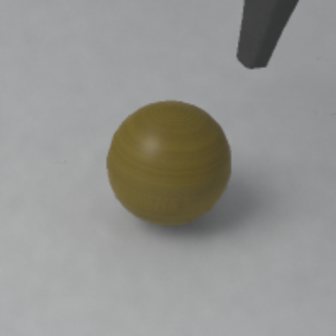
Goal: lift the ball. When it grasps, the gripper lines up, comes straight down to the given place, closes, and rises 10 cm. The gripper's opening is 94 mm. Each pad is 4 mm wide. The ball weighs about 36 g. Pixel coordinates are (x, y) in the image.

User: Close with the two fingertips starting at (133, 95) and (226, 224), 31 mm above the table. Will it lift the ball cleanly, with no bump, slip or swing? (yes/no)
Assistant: yes
